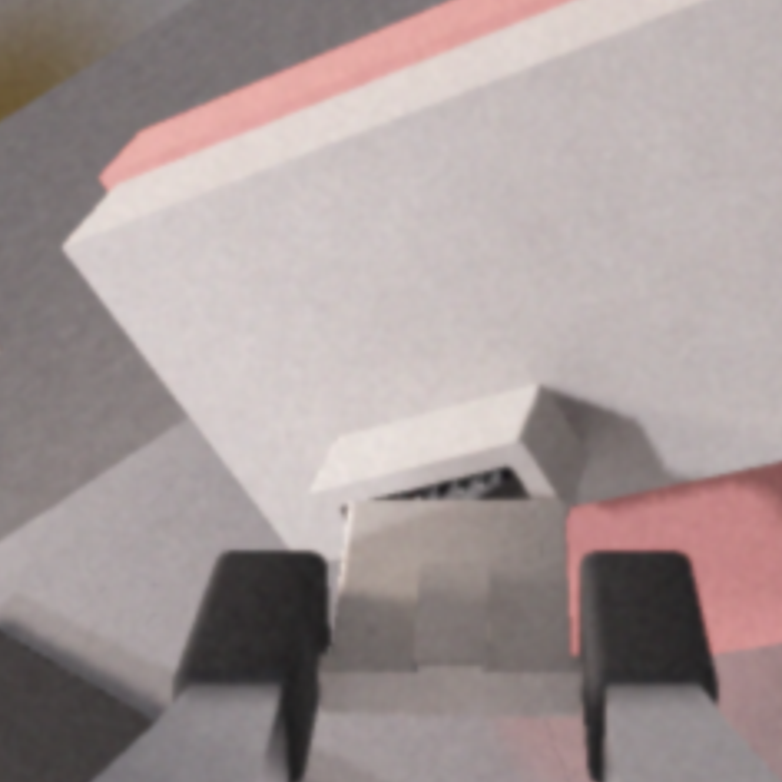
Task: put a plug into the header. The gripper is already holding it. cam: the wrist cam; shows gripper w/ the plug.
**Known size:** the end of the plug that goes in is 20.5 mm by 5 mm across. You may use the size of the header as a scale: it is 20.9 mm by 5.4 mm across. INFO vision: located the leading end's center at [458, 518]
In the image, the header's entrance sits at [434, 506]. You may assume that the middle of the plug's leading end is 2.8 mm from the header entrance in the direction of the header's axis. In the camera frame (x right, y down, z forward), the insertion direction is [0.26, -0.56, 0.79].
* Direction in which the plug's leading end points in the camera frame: [0.00, -0.55, 0.83]
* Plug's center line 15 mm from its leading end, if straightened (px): [408, 637]

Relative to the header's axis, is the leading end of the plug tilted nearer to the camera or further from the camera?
Further

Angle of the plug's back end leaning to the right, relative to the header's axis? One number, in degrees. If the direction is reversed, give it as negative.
+14

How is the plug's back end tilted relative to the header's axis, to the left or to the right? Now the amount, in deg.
14° right

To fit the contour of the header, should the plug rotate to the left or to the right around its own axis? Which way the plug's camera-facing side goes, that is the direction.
Left

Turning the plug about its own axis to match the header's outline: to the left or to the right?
Left

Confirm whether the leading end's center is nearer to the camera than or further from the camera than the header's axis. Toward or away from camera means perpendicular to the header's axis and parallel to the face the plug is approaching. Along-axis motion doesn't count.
Nearer
